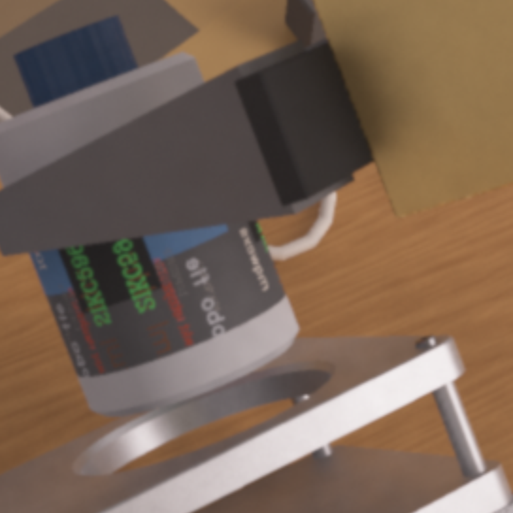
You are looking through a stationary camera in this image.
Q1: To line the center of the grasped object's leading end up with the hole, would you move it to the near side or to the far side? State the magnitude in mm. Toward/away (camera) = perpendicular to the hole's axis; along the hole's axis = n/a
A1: Far side, 1.5 mm
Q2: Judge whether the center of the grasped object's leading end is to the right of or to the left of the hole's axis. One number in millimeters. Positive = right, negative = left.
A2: +1.9
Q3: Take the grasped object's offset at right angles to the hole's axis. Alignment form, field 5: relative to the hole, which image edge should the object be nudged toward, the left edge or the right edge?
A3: Left edge
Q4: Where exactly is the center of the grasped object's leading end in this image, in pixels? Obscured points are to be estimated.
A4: (197, 375)
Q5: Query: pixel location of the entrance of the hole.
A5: (203, 416)
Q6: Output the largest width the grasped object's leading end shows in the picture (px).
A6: 204 px
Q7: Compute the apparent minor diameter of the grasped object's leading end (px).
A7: 35 px
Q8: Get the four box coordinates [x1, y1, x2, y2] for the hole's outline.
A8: [78, 363, 328, 472]
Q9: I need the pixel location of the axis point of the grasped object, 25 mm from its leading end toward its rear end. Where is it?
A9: (155, 265)
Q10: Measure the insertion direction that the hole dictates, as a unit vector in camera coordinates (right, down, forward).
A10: [0.36, 0.93, 0.07]
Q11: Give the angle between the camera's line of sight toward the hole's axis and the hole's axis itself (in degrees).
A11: 79°
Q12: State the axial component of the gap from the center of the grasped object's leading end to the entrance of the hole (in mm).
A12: 8.8 mm
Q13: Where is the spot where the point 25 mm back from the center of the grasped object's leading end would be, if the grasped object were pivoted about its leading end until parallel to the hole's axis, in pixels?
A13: (155, 265)
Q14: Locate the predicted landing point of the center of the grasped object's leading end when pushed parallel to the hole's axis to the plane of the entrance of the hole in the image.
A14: (212, 413)
